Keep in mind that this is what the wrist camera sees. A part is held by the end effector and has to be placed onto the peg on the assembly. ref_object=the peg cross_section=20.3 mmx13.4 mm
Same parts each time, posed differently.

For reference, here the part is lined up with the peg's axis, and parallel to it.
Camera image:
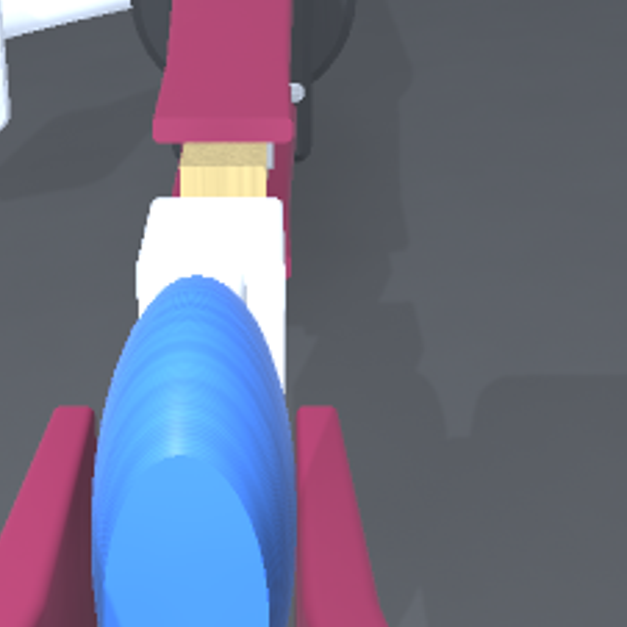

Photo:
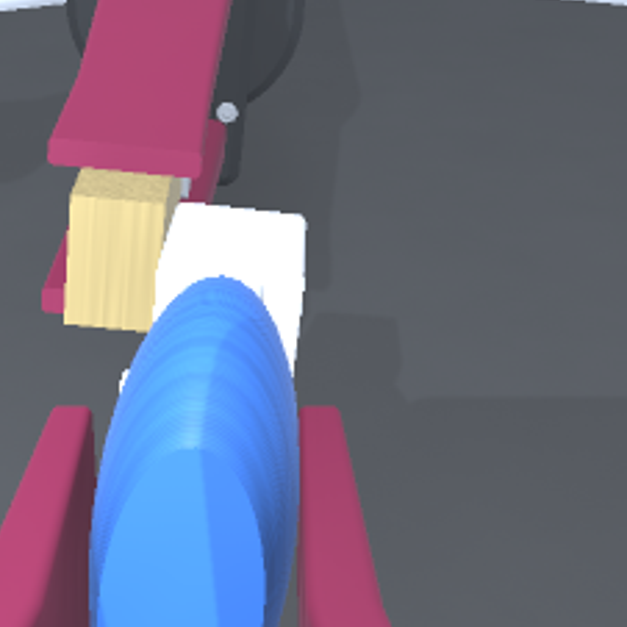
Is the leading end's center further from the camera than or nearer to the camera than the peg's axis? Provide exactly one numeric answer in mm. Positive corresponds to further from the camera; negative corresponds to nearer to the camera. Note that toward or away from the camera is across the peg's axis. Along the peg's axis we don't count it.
0.4
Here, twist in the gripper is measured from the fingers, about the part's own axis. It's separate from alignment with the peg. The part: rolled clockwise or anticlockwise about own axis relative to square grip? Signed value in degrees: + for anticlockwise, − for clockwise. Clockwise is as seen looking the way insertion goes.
-6
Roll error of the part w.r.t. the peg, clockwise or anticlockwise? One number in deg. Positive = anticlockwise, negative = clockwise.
0

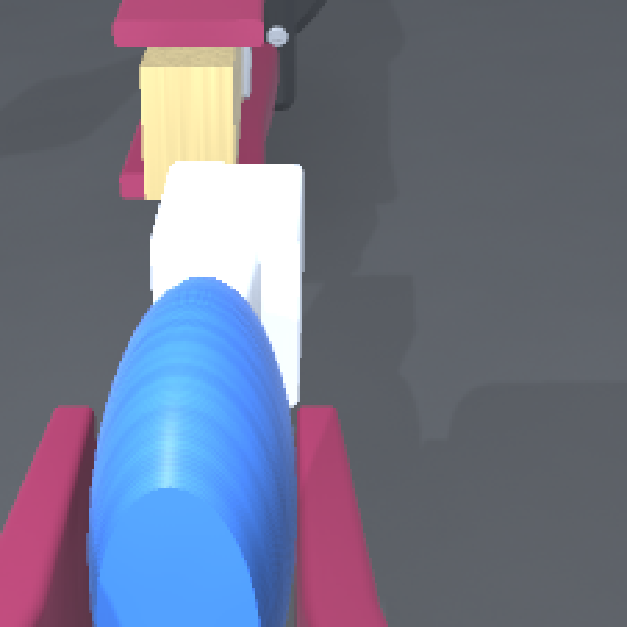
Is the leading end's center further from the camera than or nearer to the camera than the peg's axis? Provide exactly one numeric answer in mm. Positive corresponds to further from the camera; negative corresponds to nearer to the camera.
11.4
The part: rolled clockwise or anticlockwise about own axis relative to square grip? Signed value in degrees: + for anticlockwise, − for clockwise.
0
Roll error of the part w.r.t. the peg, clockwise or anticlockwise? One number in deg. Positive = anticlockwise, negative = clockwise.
0

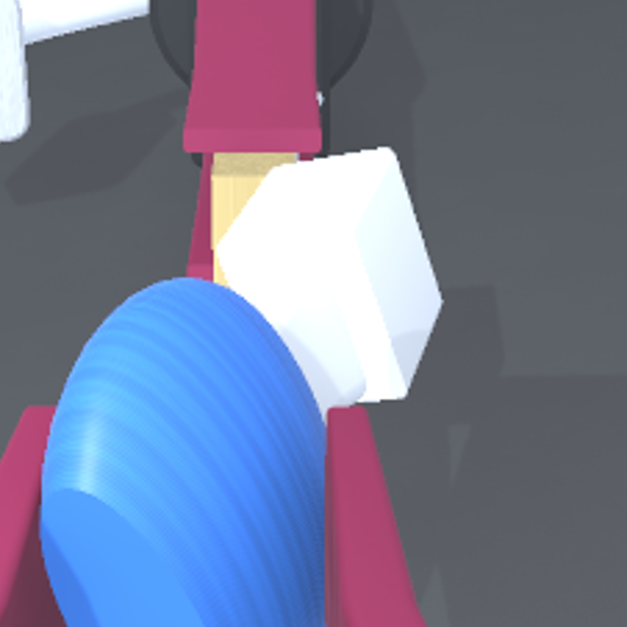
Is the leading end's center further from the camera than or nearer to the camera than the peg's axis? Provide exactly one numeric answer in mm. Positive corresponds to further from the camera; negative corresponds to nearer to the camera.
-9.3
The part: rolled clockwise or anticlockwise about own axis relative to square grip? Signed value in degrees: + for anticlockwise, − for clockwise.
20
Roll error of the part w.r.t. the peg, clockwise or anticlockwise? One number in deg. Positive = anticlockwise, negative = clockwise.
18

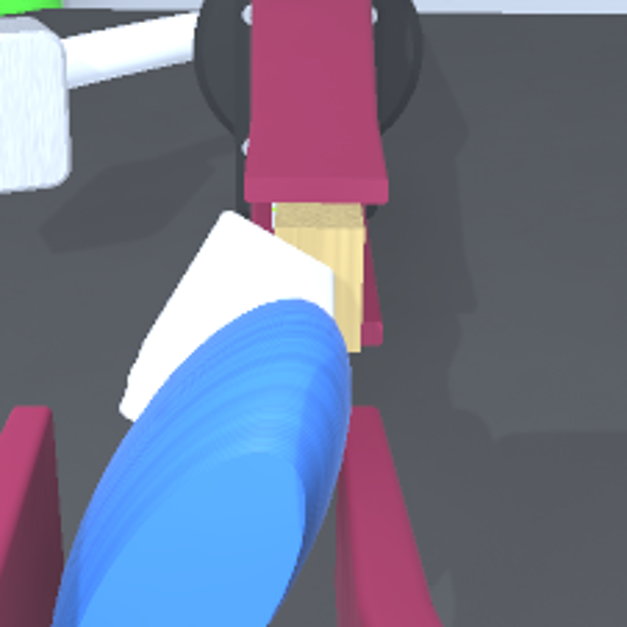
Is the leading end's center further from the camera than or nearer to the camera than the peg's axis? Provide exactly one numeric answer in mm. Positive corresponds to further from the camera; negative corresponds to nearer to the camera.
-0.4
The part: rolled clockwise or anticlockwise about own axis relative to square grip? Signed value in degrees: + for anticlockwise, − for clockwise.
-31
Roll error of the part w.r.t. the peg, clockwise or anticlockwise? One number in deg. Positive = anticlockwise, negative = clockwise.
-30
